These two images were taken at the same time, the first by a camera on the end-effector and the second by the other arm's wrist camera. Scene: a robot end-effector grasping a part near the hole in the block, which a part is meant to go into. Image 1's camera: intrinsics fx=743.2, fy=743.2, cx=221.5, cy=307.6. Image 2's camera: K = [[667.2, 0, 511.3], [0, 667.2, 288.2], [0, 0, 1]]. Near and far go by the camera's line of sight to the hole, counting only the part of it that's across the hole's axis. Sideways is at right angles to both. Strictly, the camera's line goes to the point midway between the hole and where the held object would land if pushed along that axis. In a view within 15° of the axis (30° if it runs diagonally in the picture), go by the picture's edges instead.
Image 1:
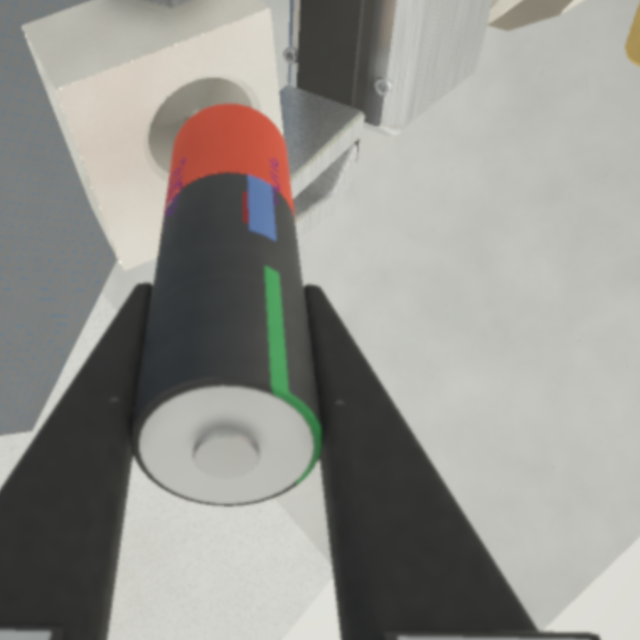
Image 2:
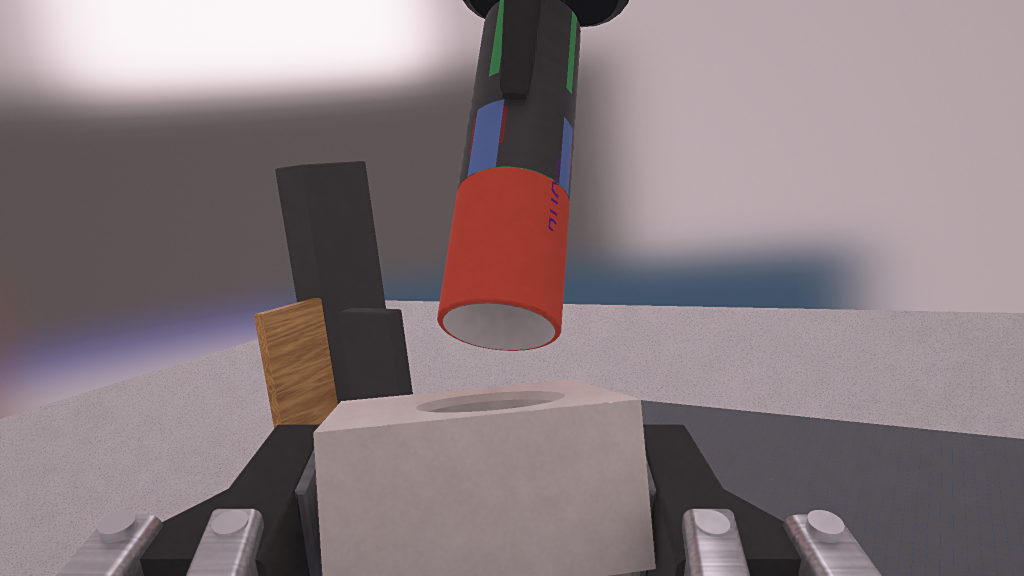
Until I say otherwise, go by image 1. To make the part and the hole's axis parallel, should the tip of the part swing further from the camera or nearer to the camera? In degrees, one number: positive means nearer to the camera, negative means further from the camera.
21
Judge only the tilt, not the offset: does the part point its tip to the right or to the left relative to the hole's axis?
Right
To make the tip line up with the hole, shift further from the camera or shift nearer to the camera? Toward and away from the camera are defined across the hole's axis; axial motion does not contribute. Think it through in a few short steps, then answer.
Image 1: tip at (229, 157), hole at (204, 133)
Image 2: tip at (498, 328), hole at (490, 400)
Let g be the gap along the axis, d the offset away from image 1's camera, and s the offset to the right in image 1
s ≈ 1.2 mm
In image 1 it looks 6.1 mm out along the axis: 0.64 g + 0.77 d = 6.1
In image 2 it looks 11.8 mm out along the axis: 0.99 g - 0.05 d - 0.1 s = 11.8
Solving: g = 11.9 mm, d = -2.0 mm
Answer: Further
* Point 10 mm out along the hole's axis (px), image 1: (225, 161)
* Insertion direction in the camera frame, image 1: [-0.40, -0.68, 0.62]
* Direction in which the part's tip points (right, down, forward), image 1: [0.01, -0.62, 0.79]
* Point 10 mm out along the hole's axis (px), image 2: (486, 341)
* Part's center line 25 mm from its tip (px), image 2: (512, 205)
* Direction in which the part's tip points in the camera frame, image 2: [-0.09, 0.89, -0.45]
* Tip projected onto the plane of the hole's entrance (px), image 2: (504, 399)
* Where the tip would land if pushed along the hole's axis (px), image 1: (204, 123)
